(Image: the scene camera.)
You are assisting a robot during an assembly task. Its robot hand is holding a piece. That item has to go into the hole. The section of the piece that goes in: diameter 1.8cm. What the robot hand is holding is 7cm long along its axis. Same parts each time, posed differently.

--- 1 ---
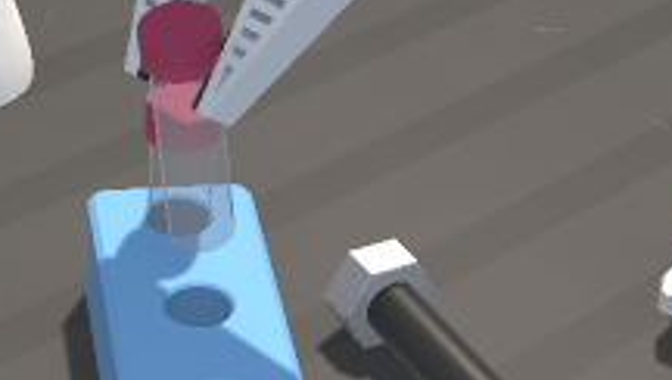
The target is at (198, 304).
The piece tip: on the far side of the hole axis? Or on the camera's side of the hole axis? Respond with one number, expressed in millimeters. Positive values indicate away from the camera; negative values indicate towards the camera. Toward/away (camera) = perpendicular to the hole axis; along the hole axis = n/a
-2.5
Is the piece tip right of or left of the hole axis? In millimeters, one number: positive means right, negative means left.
0.0
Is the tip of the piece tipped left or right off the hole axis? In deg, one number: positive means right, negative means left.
7.0
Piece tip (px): (202, 231)
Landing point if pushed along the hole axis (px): (198, 309)
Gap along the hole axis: 26.3 mm

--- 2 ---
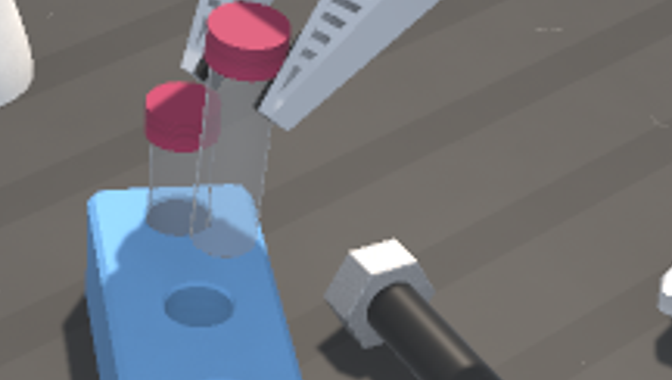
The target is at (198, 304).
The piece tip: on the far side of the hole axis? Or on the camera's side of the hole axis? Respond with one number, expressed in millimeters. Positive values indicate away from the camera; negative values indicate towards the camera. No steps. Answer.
-2.2
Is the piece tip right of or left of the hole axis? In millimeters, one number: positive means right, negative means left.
5.5
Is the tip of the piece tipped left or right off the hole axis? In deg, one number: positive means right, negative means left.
-3.1
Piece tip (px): (222, 238)
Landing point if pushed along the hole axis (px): (218, 310)
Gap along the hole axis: 24.1 mm

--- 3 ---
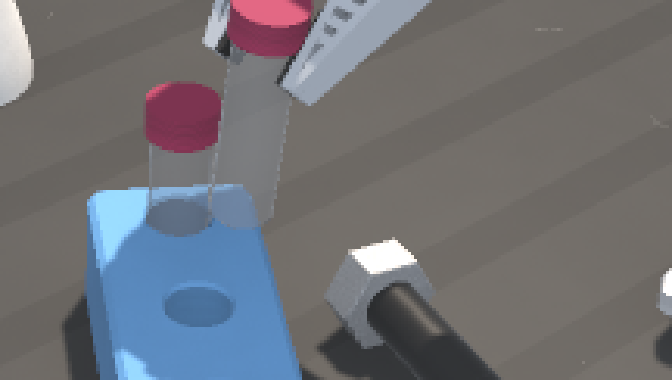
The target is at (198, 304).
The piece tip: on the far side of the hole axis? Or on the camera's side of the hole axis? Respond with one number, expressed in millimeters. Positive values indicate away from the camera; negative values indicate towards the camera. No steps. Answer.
12.9
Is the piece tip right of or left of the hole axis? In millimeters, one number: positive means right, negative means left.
9.9
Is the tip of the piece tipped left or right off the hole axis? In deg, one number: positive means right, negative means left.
-4.2
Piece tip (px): (239, 210)
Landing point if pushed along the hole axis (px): (235, 278)
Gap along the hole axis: 23.1 mm

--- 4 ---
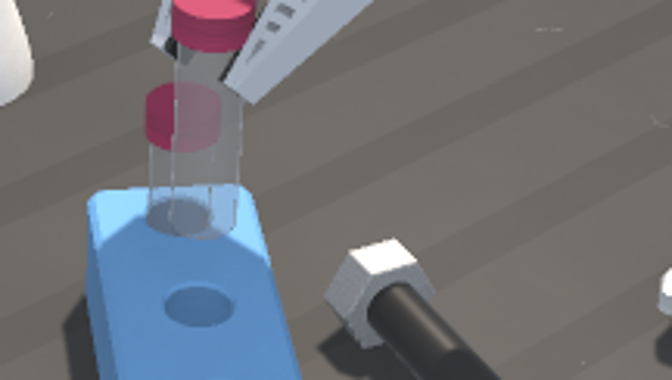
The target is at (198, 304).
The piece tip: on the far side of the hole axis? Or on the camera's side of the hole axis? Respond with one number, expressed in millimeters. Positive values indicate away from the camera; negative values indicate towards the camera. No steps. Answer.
0.0
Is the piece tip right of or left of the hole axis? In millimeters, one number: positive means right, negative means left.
0.0
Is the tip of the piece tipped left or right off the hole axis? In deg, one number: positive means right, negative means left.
0.0
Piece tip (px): (203, 222)
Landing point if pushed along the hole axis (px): (198, 304)
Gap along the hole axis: 27.7 mm

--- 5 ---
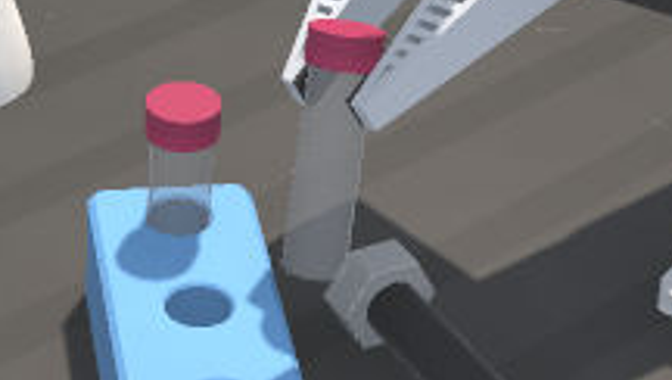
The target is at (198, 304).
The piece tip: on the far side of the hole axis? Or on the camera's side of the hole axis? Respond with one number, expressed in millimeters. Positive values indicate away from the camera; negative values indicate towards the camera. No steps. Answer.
11.7
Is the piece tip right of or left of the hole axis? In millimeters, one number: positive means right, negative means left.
31.2
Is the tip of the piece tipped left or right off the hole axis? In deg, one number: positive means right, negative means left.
-3.8
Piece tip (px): (313, 271)
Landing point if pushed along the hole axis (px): (311, 286)
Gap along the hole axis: 5.0 mm

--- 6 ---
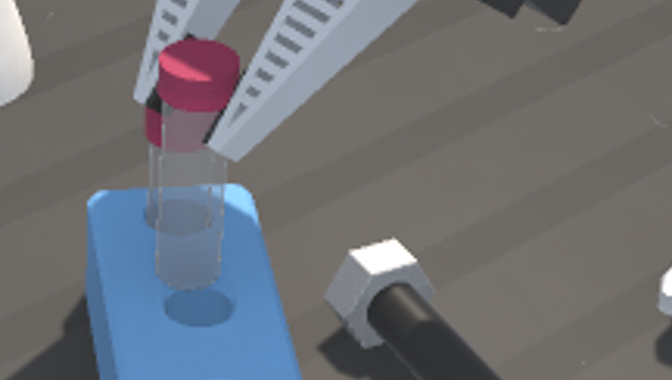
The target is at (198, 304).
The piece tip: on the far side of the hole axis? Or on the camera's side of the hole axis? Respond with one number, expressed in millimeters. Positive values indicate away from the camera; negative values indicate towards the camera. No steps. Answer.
13.7
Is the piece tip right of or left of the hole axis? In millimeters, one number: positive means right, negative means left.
-3.7
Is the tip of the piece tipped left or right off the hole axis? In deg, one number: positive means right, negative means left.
-0.5
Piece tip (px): (187, 273)
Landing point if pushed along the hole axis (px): (187, 274)
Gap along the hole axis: 0.2 mm

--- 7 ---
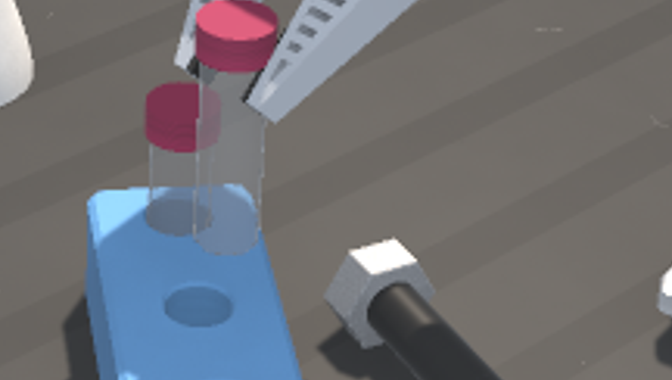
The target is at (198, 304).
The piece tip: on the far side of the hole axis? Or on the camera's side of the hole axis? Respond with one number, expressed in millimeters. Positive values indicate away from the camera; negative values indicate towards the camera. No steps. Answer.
7.4
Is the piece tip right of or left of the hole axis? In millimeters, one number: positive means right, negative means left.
6.4
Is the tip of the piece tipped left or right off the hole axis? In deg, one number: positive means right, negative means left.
0.2
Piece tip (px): (225, 238)
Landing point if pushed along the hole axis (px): (222, 289)
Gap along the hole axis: 17.3 mm

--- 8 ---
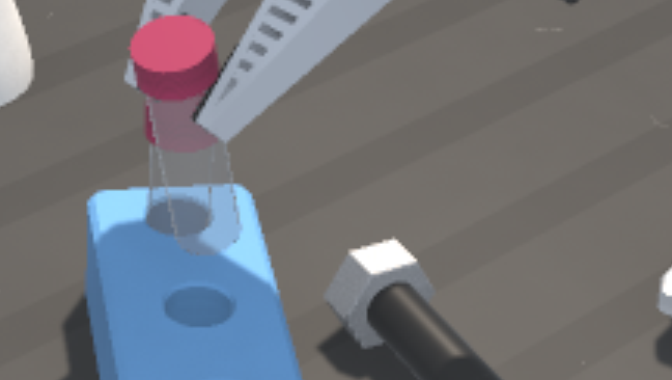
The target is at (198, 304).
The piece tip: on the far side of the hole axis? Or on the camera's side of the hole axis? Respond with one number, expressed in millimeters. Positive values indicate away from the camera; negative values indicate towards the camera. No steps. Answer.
1.5
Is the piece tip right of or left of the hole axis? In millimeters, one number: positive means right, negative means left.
1.7
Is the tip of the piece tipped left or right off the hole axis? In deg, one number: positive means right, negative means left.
9.7
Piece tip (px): (208, 233)
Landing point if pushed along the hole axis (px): (205, 301)
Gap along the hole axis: 23.0 mm
